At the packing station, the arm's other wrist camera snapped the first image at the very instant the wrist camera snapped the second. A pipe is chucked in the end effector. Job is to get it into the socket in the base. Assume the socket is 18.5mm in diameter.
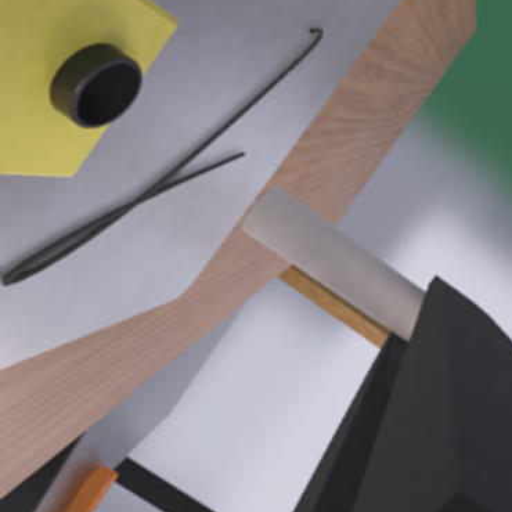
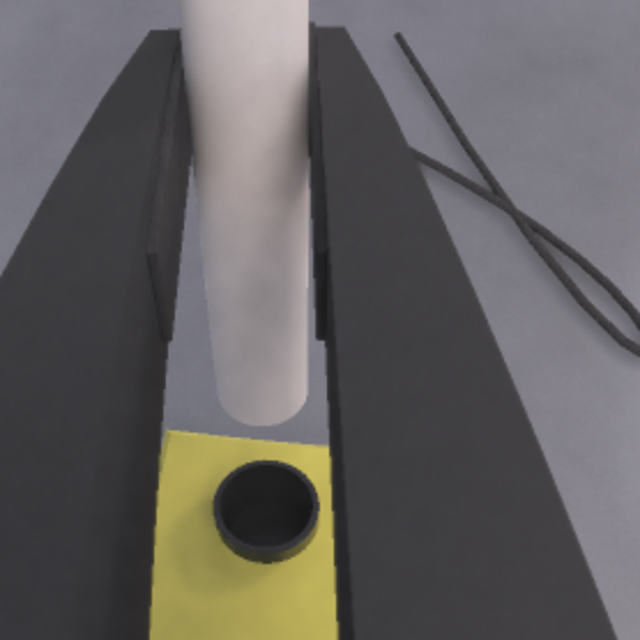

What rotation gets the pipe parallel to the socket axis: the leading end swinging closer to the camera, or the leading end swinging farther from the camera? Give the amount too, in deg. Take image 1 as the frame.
farther, 5.1°
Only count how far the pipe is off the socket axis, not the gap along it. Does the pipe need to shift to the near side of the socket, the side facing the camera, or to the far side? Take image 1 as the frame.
near
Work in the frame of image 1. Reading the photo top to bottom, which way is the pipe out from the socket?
Toward the bottom
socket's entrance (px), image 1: (109, 95)
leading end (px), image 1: (258, 207)
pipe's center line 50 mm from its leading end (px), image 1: (412, 313)
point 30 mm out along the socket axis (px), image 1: (212, 169)
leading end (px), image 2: (262, 389)
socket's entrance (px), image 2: (266, 505)
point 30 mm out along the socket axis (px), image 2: (258, 436)
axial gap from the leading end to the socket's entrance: 4.44 cm
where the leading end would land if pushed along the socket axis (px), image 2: (273, 500)
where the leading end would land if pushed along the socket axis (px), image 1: (110, 100)
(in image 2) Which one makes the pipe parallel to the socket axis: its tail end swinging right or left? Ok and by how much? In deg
left, 1.1°
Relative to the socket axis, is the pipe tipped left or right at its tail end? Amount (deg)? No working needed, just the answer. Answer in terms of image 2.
right, 1.1°
